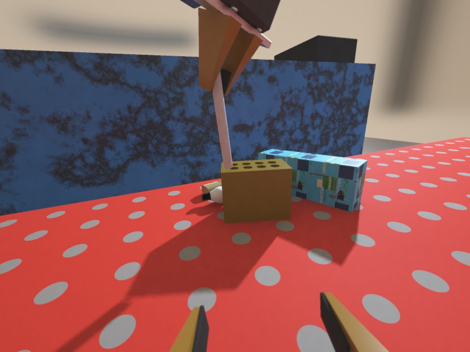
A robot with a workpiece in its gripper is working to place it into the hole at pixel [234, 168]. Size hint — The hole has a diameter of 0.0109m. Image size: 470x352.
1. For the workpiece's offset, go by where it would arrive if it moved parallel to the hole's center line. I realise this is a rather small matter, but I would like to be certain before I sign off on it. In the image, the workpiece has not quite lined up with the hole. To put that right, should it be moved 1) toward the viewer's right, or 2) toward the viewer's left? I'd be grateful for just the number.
1
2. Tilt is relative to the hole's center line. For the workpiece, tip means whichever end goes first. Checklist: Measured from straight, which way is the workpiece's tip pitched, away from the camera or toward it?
The tip is pitched 9° away from the camera.
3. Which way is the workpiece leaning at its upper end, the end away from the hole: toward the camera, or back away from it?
Toward the camera
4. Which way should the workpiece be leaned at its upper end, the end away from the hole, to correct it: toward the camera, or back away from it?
Back away from it
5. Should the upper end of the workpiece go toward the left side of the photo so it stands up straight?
No
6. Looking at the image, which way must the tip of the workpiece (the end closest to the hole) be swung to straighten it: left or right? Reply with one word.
left
